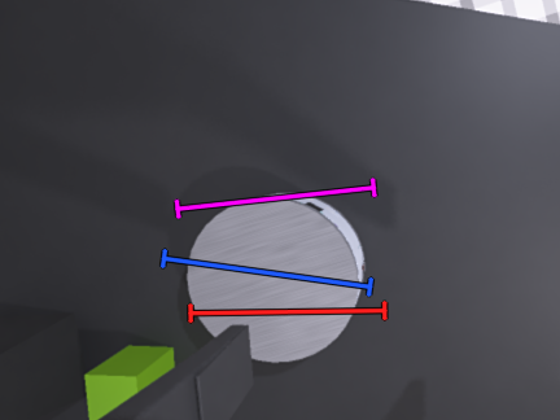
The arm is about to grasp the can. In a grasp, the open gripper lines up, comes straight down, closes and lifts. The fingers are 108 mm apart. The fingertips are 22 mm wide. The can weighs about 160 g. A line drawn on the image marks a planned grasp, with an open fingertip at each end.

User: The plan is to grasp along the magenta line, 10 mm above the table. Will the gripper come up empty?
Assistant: Yes.
